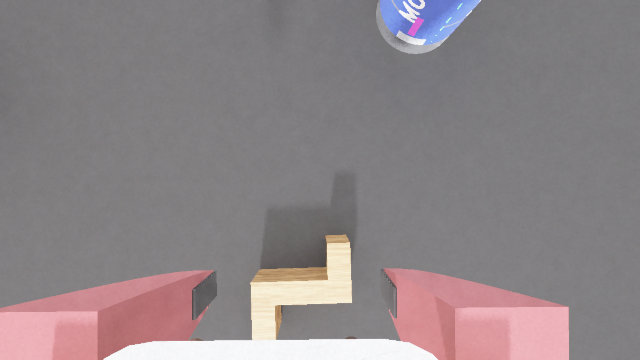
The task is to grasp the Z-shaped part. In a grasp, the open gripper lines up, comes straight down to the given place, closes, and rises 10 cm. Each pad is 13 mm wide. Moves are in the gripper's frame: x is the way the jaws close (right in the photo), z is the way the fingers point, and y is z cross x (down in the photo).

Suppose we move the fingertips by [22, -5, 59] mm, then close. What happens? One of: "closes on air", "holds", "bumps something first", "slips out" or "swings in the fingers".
closes on air

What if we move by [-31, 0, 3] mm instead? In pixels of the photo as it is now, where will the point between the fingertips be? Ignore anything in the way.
[239, 280]

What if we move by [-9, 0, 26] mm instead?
[286, 266]
